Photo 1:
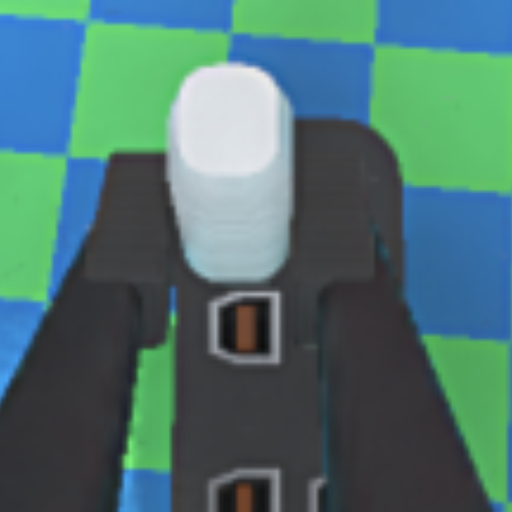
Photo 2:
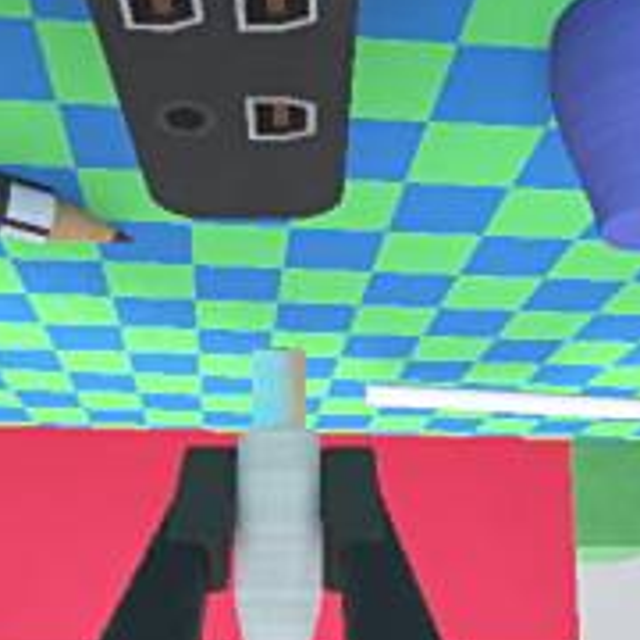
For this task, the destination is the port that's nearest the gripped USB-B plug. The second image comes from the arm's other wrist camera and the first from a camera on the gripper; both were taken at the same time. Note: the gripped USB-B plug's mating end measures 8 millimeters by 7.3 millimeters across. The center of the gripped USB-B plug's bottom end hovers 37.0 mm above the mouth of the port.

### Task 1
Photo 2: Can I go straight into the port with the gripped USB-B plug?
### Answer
Yes. It's lined up and straight, so slide it straight in.
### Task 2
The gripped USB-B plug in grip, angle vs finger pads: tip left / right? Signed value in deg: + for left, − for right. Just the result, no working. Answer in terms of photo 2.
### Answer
0
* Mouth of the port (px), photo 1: (245, 327)
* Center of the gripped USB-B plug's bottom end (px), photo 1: (239, 254)
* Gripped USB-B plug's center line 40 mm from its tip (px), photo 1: (228, 123)
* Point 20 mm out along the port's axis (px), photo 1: (242, 290)
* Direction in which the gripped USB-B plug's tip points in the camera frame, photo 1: [0.00, 0.32, 0.95]
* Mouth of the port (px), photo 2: (281, 118)
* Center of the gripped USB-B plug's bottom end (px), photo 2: (280, 355)
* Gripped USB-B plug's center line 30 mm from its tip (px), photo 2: (278, 566)
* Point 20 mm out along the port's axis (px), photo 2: (280, 244)
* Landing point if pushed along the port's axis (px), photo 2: (281, 117)
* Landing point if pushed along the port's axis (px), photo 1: (244, 328)
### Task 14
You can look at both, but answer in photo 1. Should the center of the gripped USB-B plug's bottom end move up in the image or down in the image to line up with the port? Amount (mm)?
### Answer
Up, 0.2 mm
